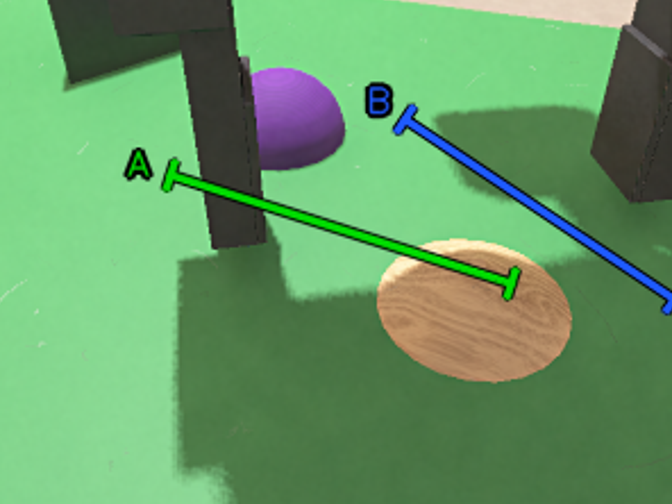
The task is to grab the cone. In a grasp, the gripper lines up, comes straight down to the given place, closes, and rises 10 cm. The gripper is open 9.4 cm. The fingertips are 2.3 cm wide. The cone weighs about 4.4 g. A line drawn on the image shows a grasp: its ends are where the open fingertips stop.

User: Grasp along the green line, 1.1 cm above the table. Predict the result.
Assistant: It slips out of the fingers as they lift.
